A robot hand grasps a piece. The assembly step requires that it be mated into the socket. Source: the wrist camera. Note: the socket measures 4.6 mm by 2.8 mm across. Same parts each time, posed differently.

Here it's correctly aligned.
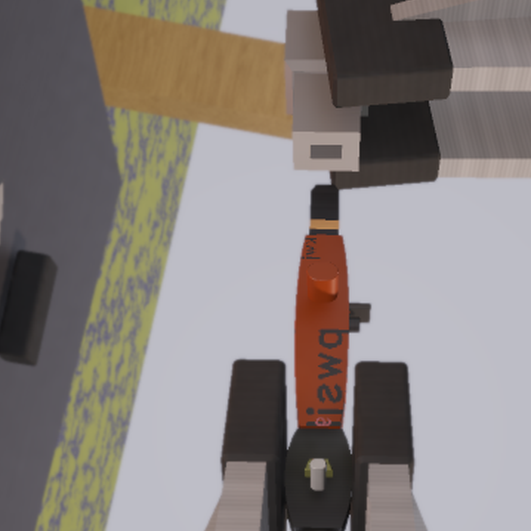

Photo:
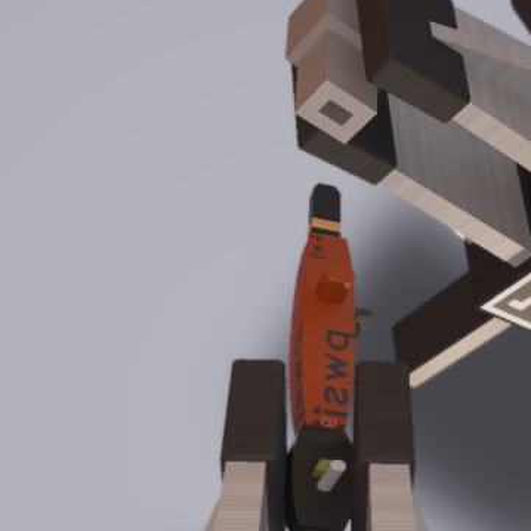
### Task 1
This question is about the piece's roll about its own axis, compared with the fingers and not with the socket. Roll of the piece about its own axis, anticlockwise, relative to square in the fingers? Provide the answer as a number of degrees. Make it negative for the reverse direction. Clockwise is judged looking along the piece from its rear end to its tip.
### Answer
-16
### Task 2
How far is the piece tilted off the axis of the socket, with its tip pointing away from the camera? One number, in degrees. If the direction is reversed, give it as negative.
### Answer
-4
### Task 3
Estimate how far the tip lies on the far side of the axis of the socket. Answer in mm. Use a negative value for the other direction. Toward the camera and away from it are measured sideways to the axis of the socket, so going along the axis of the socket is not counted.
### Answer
-0.3
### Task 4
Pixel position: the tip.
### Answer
[325, 187]
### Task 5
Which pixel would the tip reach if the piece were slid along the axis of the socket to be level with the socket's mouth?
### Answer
[328, 111]

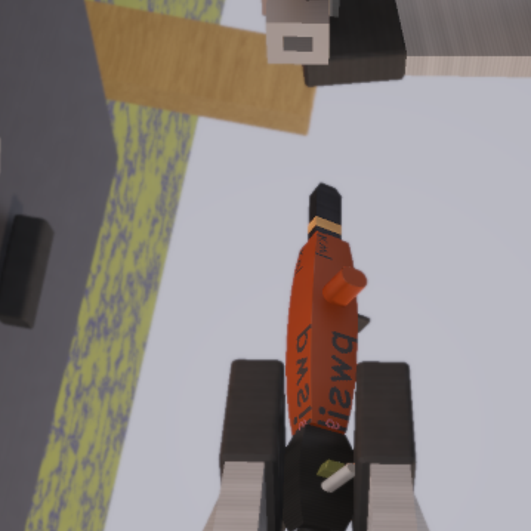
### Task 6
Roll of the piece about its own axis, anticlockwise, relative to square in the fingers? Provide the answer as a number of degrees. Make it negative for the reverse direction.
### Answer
-29
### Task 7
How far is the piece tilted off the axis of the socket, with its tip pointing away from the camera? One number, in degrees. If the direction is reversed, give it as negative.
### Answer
0
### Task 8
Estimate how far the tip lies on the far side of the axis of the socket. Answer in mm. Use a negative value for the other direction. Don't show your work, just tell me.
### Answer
0.1
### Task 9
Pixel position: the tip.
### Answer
[325, 187]
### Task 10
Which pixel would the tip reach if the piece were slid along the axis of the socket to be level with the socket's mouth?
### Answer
[328, 45]

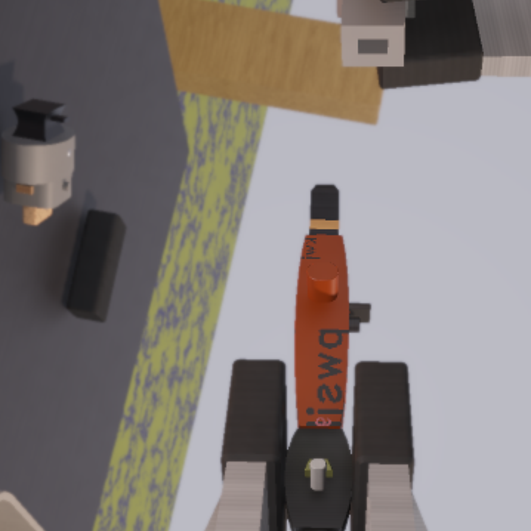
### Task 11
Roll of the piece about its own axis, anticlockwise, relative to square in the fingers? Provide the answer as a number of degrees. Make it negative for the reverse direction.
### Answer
0
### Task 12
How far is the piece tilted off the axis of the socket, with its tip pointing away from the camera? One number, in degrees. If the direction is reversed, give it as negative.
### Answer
1
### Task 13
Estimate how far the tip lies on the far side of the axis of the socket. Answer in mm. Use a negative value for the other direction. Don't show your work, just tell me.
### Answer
0.9
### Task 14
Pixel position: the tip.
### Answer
[325, 187]
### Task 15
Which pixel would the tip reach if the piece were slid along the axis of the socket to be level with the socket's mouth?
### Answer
[335, 49]

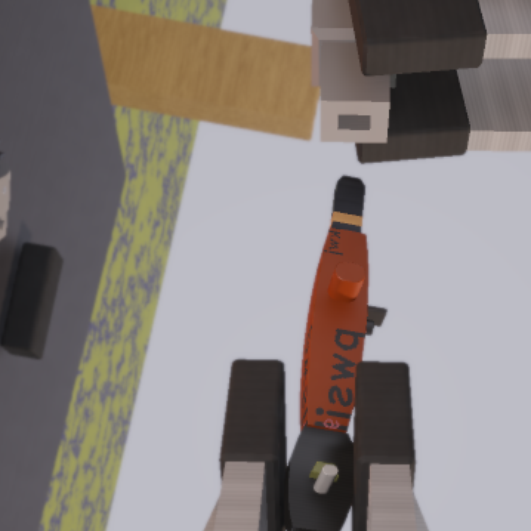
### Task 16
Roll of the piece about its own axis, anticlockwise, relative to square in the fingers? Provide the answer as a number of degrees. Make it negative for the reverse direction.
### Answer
-10
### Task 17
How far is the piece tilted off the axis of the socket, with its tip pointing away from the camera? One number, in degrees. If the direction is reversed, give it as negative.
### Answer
-3
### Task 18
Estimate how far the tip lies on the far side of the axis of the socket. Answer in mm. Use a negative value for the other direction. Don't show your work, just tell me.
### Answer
3.3
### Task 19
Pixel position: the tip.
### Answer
[350, 179]
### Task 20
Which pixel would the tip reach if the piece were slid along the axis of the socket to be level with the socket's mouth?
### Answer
[351, 139]

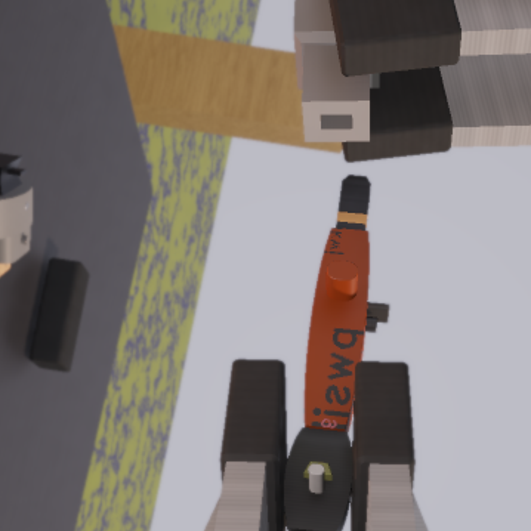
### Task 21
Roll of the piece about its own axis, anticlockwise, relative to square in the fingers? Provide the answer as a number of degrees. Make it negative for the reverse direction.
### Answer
0
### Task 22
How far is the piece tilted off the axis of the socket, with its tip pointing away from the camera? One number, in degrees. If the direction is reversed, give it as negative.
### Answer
-4
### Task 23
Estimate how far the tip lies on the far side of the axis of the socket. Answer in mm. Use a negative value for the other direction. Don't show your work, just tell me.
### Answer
0.1
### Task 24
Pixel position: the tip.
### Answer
[357, 178]
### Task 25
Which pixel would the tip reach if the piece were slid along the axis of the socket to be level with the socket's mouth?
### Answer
[357, 122]

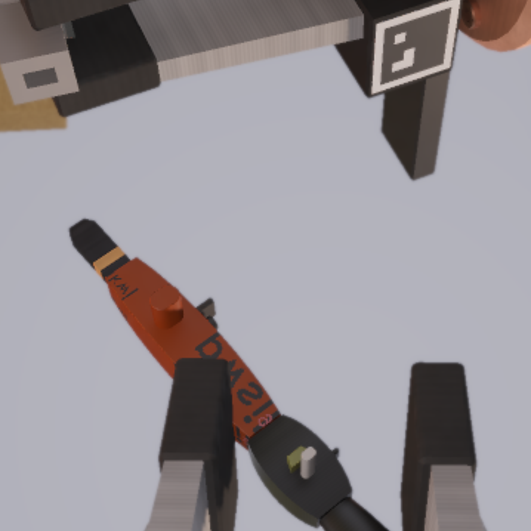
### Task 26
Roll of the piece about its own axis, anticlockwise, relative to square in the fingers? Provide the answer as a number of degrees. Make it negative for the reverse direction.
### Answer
-2
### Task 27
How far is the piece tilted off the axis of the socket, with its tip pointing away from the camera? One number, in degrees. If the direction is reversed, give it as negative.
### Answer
-2
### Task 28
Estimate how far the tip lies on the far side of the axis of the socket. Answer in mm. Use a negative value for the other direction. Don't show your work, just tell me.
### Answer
1.1
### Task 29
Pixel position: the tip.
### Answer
[77, 226]
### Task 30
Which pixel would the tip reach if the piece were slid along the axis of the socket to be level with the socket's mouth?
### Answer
[42, 84]

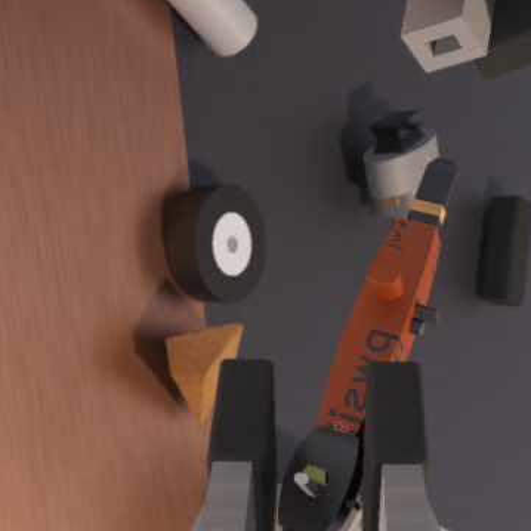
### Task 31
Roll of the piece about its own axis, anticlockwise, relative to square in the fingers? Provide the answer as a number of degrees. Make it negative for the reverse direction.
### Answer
13
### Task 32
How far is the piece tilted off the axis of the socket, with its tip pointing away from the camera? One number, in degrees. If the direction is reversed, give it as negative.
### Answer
-8
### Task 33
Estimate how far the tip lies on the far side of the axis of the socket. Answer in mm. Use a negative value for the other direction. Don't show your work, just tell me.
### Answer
-1.2
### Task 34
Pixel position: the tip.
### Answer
[446, 162]
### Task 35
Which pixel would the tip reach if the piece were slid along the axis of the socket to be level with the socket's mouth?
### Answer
[466, 42]
